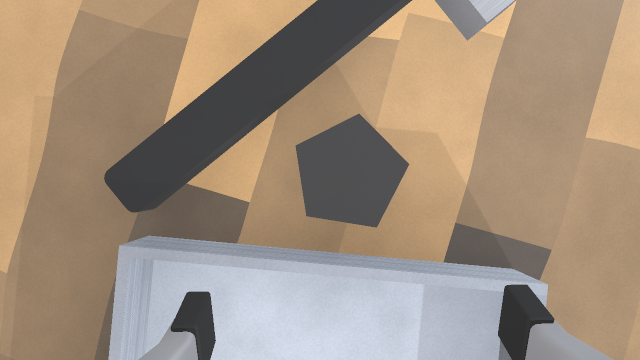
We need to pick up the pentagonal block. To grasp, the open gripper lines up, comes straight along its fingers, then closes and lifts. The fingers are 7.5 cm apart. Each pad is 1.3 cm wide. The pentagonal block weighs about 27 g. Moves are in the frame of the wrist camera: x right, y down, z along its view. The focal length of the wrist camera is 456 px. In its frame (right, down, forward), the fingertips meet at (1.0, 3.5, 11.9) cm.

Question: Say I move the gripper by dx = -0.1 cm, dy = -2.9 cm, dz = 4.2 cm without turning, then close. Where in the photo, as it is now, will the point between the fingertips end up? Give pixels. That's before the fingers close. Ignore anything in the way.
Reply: (343, 195)

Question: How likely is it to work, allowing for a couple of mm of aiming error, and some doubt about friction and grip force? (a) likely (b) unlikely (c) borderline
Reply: b

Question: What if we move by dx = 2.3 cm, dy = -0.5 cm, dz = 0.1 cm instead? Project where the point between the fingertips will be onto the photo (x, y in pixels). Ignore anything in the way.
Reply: (445, 293)

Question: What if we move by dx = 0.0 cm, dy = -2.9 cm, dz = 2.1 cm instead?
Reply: (351, 200)

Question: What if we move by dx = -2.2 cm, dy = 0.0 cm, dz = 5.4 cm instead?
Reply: (288, 272)

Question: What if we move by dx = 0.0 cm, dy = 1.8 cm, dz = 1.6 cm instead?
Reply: (352, 358)

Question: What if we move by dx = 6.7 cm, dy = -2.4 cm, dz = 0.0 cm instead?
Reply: (615, 221)

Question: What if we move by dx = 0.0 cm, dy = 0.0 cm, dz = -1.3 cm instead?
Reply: (361, 330)
